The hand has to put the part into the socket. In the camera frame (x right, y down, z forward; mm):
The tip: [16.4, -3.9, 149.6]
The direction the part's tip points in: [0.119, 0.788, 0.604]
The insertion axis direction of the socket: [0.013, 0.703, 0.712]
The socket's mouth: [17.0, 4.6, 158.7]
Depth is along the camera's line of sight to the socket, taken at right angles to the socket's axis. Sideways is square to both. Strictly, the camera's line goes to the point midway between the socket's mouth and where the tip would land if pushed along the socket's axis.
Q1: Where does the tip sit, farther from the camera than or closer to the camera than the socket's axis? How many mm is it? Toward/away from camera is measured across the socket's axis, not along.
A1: 0 mm
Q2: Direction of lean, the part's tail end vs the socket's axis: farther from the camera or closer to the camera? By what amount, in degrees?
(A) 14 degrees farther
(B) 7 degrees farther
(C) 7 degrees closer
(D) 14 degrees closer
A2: B
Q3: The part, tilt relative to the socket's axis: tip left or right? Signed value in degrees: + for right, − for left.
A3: 7
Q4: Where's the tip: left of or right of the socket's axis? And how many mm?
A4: 0 mm
